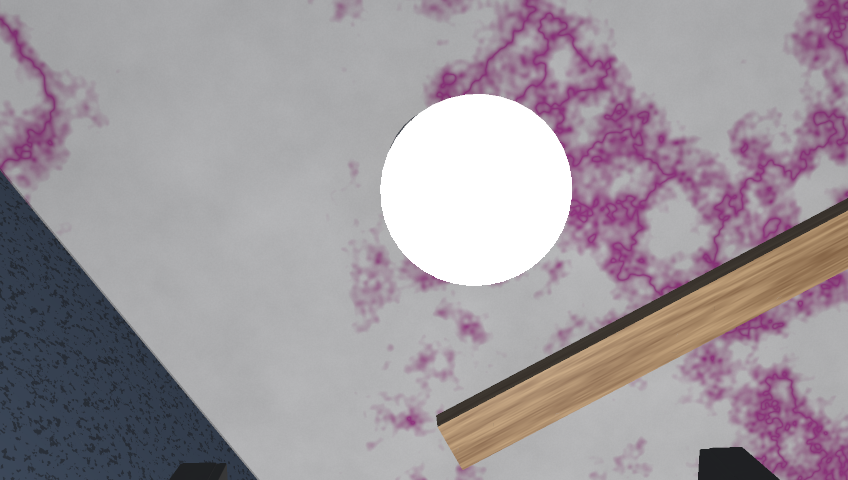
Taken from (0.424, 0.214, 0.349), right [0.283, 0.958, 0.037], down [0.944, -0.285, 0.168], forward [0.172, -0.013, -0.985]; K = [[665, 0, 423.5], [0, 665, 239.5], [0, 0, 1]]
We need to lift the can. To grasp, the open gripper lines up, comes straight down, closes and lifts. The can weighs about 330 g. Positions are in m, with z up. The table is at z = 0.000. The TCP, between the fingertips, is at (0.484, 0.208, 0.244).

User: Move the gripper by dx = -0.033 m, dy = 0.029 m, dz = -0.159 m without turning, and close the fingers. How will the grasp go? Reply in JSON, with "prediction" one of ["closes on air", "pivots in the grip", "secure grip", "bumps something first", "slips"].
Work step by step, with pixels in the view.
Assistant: Open fingertips: (372, 179) and (572, 176)
Their height above the table: 0.085 m
Way in: clear.
The fingers overlap it by 0.037 m from their tips.
Width at the pads: 0.065 m
Once gripped, the pads press on it head-on.
Weight: about 330 g
Center of mass: (460, 178), 0.003 m horizontally from the middle of where it's gripped
The pads can hold that.
Answer: {"prediction": "secure grip"}

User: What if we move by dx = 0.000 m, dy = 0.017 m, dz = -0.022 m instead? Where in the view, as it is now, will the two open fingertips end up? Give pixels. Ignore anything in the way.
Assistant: (335, 405) and (728, 395)

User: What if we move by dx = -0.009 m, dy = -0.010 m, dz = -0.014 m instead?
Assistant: (179, 421) and (604, 410)

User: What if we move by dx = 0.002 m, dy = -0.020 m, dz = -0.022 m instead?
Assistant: (167, 463) and (559, 452)
